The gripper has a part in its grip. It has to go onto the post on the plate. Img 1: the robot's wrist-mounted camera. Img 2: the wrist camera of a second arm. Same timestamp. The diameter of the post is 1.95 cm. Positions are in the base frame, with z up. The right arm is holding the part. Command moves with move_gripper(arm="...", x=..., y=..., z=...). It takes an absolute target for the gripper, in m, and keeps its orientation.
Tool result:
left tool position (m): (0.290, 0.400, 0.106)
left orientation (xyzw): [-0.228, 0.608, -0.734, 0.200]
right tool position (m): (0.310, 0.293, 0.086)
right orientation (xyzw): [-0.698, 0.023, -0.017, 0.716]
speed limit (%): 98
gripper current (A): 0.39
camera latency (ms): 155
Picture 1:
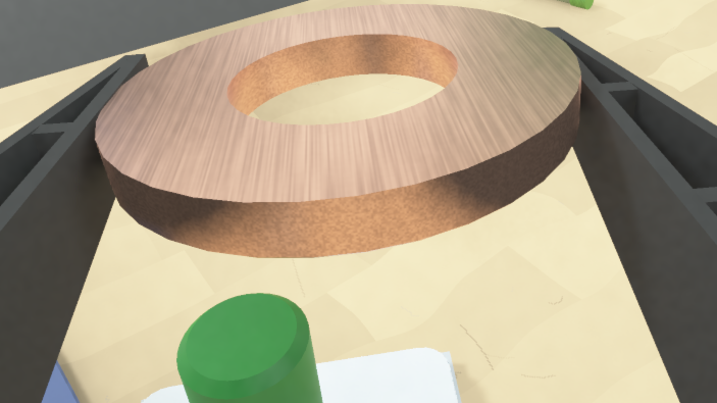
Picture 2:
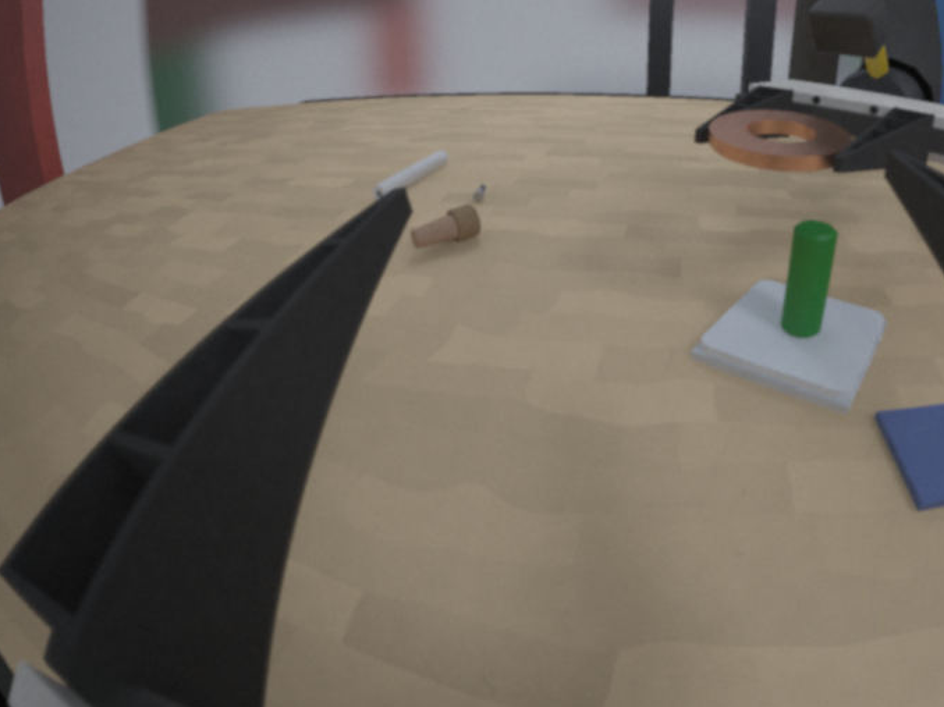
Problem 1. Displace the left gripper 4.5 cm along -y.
move_gripper(arm="left", x=0.290, y=0.355, z=0.106)
